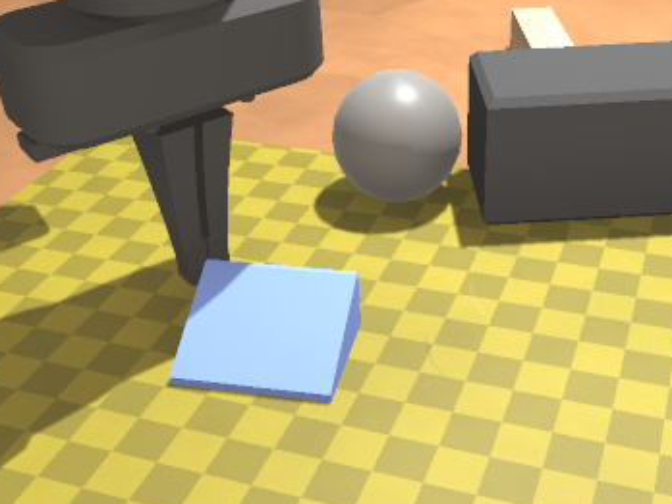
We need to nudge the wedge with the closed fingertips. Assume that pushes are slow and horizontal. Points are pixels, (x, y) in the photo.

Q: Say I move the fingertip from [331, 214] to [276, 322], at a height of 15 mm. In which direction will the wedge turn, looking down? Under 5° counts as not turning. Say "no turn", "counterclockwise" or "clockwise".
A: clockwise
